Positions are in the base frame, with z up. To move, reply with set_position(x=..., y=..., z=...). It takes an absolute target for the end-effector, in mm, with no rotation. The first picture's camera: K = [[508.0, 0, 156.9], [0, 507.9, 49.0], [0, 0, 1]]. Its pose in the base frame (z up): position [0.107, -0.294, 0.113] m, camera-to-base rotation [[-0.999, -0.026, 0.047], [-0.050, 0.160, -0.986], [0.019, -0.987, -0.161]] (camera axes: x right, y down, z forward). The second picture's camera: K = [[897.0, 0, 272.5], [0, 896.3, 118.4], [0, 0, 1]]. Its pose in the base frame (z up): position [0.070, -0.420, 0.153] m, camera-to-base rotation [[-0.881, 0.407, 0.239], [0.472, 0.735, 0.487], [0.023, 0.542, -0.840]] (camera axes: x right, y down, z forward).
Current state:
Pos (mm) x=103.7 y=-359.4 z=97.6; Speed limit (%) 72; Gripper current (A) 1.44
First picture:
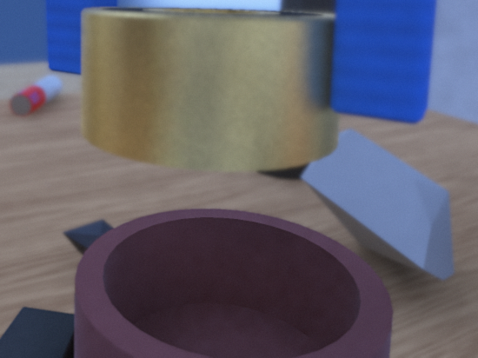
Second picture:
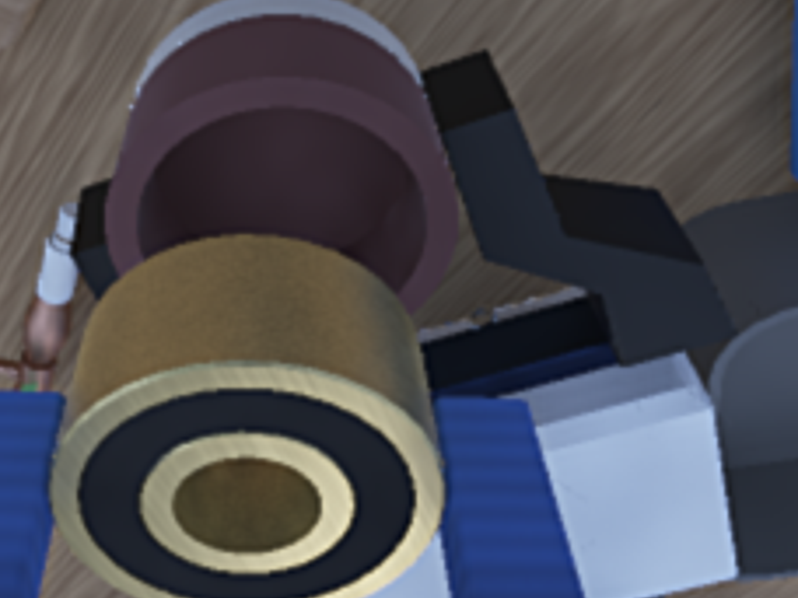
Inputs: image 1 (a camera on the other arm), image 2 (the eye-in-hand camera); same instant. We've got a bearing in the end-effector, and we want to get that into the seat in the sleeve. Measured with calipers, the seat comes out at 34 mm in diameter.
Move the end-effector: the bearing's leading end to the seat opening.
set_position(x=100.2, y=-358.1, z=77.7)
